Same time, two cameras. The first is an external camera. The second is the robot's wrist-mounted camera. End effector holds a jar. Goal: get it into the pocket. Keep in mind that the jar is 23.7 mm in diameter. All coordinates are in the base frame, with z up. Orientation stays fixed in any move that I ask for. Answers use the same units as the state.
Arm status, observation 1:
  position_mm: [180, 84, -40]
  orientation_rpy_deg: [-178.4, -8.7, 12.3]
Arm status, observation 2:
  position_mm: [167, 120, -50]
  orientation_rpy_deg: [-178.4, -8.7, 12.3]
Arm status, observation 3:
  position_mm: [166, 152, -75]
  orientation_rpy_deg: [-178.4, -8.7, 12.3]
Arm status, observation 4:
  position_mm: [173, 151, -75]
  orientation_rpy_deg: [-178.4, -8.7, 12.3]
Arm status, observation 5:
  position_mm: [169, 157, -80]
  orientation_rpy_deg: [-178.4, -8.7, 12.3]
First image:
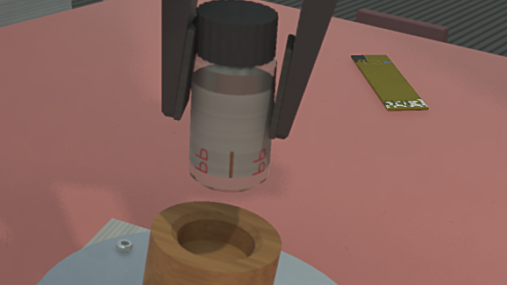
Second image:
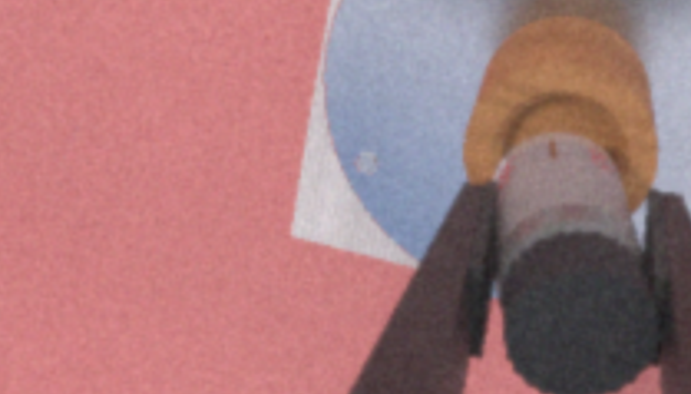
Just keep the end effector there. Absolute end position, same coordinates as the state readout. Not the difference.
[169, 157, -80]
